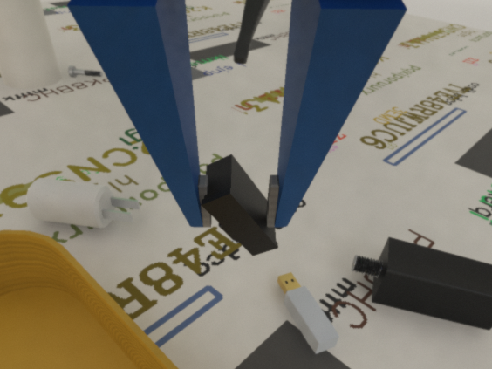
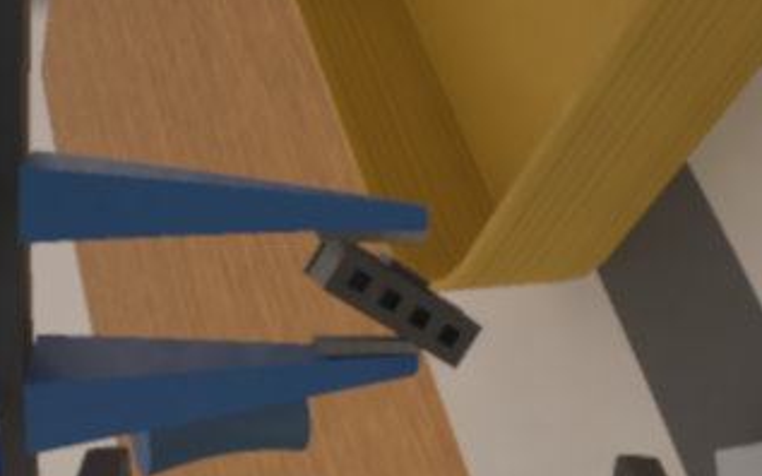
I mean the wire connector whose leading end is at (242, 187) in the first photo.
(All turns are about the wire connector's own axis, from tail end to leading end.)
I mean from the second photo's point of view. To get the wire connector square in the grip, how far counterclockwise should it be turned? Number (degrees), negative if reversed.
30

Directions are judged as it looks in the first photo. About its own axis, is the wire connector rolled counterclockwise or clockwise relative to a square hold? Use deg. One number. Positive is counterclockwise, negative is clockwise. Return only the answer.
30

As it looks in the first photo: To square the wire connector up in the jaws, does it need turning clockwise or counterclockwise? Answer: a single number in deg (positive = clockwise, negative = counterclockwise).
30

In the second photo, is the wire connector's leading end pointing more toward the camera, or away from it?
toward

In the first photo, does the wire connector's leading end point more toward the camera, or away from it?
away

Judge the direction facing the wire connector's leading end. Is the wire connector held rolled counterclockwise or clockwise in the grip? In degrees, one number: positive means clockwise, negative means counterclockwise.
30
